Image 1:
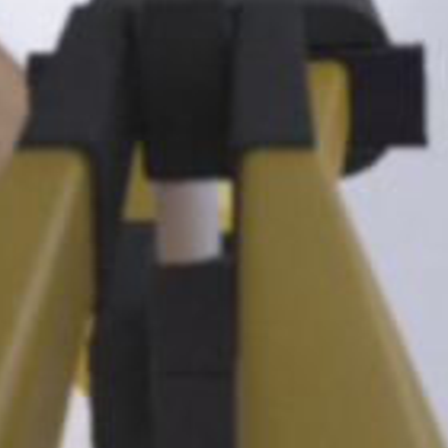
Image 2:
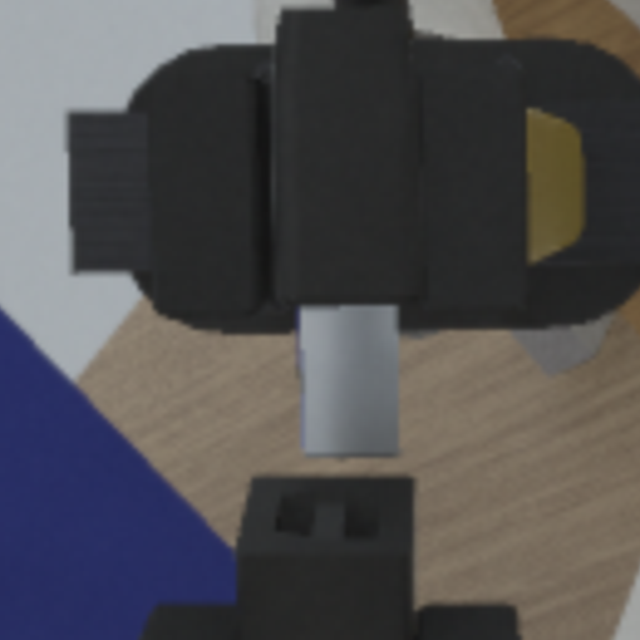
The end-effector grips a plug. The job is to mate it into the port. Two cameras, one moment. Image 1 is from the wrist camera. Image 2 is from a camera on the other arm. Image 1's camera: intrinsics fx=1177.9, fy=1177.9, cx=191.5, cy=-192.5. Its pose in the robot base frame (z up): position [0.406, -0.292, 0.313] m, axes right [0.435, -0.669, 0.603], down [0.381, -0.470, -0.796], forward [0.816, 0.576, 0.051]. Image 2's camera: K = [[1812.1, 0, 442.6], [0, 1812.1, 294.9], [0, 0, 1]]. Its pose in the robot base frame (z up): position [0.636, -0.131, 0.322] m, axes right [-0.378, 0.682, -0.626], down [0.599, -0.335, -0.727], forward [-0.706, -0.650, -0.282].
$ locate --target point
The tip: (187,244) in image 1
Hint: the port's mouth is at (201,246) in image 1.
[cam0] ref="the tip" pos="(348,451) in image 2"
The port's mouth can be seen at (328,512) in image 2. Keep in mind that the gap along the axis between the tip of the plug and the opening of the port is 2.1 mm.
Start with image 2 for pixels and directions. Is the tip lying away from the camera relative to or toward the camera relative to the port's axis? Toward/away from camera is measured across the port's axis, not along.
away
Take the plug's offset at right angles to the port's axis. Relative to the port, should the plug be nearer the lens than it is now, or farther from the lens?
Nearer
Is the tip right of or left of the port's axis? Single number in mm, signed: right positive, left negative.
1.7
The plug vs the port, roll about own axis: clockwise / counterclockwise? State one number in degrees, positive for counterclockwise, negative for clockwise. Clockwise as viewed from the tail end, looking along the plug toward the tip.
7
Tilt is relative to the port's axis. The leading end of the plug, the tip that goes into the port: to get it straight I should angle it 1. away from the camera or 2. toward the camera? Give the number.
1
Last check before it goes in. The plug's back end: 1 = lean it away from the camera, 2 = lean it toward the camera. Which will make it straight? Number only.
2
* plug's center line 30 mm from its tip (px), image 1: (181,15)
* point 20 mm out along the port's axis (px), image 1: (196,88)
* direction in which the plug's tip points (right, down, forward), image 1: [0.02, 0.98, 0.20]
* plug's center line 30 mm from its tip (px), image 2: (340,68)
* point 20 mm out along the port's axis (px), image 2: (322,261)
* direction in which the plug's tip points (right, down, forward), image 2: [0.02, 1.00, 0.06]
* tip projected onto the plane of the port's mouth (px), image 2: (349,475)
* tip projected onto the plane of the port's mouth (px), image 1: (188,262)
